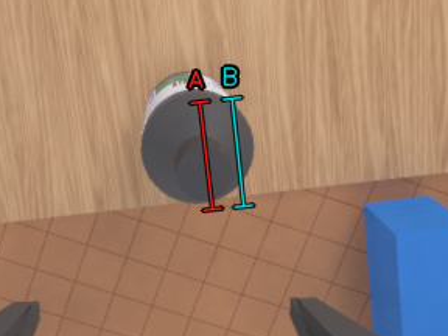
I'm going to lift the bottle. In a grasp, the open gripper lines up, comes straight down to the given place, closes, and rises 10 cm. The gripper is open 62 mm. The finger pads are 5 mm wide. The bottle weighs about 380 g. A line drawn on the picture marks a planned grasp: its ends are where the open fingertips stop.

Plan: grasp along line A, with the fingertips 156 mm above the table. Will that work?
Yes.
